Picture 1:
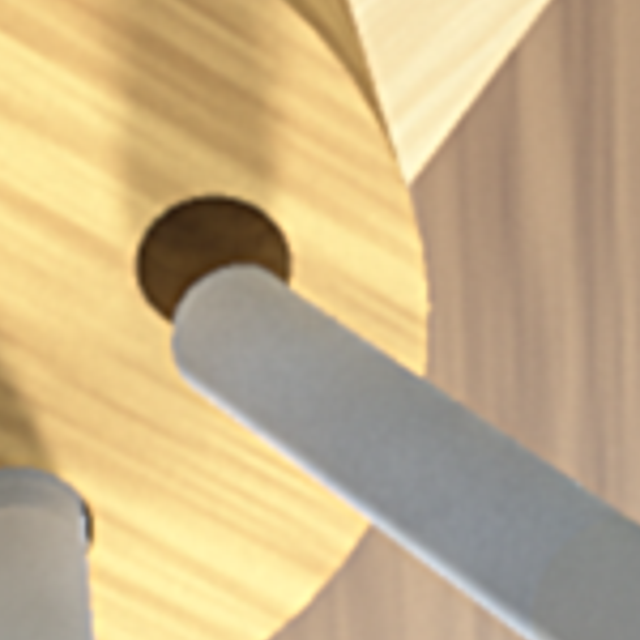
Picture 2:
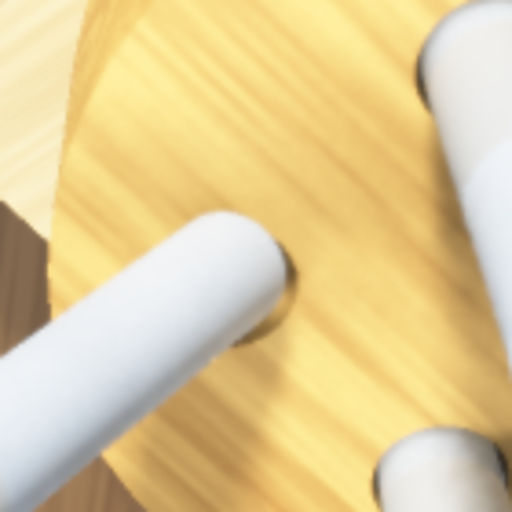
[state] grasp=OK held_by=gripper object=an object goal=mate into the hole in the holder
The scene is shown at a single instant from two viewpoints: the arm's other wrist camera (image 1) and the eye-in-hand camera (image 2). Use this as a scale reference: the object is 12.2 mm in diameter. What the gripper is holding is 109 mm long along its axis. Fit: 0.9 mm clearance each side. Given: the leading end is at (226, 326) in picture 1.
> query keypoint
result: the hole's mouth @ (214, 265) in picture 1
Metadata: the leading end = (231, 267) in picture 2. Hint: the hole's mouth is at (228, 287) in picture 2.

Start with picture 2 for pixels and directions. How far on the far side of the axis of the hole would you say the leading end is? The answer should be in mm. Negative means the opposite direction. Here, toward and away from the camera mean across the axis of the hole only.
-4
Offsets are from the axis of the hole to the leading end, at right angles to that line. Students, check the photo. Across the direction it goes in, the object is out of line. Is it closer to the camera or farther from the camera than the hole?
Closer
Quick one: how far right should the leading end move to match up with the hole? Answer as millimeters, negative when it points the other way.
0
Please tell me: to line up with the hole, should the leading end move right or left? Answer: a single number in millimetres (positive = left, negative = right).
0
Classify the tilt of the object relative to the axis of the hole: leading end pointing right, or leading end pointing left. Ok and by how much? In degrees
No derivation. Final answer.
Right, 26 degrees
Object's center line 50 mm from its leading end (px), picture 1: (560, 565)
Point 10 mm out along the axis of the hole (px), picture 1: (223, 319)
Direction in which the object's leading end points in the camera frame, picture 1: [-0.63, -0.45, 0.63]
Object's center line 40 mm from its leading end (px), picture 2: (32, 420)
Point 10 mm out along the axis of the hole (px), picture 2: (230, 329)
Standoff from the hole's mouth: 4 mm
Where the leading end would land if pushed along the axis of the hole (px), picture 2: (230, 251)
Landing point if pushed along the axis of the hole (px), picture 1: (222, 306)
